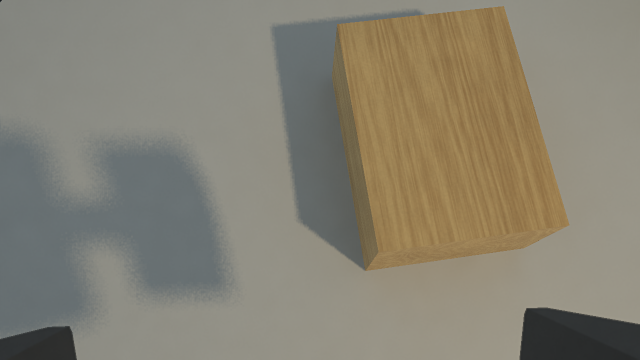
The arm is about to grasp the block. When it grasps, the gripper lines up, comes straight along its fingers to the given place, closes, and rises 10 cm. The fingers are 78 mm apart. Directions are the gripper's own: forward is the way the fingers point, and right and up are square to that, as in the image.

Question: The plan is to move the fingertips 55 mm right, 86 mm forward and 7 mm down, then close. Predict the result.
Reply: It's held firmly, and lifts cleanly.

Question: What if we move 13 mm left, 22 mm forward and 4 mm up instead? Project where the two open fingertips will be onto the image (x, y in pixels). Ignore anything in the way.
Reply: [48, 278] and [420, 265]

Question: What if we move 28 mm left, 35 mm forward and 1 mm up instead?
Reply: [9, 269] and [344, 257]

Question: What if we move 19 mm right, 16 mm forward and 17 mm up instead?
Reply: [196, 225] and [590, 212]

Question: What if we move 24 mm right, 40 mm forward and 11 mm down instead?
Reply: [242, 297] and [547, 286]

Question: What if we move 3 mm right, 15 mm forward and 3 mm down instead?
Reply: [122, 324] and [506, 309]

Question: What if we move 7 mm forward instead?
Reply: [91, 334] and [506, 317]
